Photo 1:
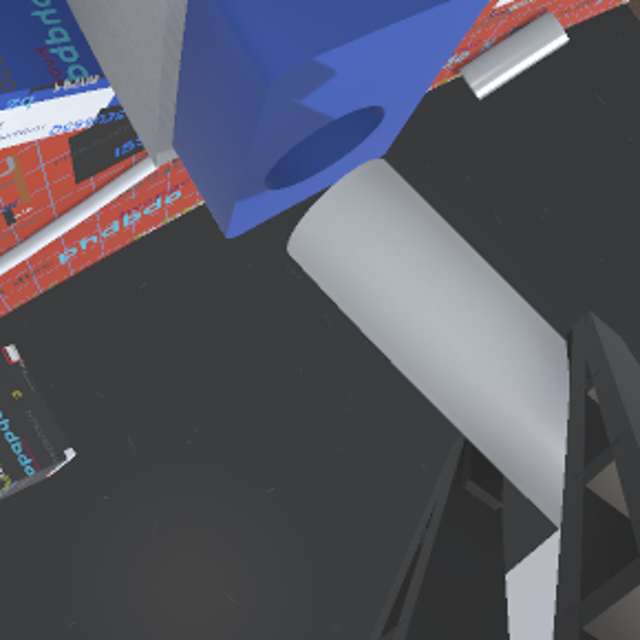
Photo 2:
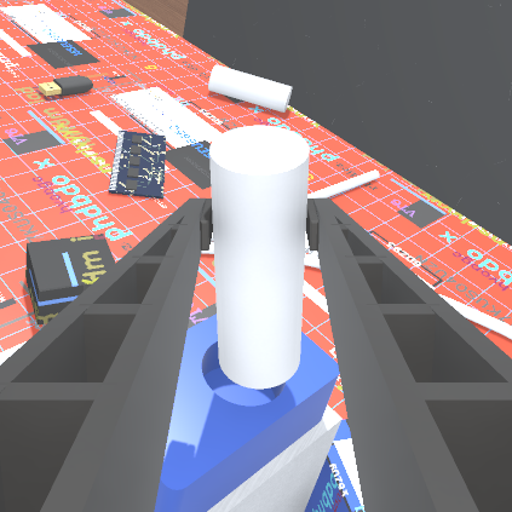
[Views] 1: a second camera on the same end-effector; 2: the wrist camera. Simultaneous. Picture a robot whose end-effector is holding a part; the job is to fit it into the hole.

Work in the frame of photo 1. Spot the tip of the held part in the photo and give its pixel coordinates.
(337, 207)
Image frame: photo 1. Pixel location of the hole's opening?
(325, 148)
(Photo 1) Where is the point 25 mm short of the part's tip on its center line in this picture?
(441, 314)
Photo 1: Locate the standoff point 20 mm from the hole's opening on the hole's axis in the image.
(387, 245)
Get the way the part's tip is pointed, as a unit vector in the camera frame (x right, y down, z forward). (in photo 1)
[-0.71, -0.70, 0.07]
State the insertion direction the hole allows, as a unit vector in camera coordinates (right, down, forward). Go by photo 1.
[-0.56, -0.83, 0.02]
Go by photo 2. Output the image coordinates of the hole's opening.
(244, 369)
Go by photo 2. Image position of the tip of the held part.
(259, 355)
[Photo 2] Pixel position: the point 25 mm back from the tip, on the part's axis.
(259, 286)
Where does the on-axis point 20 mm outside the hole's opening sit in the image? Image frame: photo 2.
(258, 319)
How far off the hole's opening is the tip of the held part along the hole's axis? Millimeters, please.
10.4 mm
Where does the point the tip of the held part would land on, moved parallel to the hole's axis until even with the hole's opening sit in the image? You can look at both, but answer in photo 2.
(252, 381)
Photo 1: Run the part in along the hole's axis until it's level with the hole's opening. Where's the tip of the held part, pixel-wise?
(305, 157)
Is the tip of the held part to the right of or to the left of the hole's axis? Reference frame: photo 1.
left
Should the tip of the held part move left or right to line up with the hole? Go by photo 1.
right
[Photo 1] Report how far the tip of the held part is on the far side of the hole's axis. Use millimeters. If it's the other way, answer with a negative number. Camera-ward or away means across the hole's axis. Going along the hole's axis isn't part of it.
-2.6
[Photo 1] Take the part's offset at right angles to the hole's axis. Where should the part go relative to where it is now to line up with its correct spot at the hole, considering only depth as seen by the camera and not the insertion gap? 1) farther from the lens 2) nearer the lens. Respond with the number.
1
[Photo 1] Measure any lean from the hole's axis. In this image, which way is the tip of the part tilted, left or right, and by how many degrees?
Left, 10.7 degrees
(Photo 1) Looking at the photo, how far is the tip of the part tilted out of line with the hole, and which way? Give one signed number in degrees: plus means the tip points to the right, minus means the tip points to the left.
-10.7°
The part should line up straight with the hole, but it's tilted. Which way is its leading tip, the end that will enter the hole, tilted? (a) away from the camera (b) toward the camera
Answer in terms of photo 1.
a
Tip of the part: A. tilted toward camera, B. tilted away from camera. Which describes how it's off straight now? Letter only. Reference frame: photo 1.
B
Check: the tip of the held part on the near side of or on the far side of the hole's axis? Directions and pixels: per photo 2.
near side
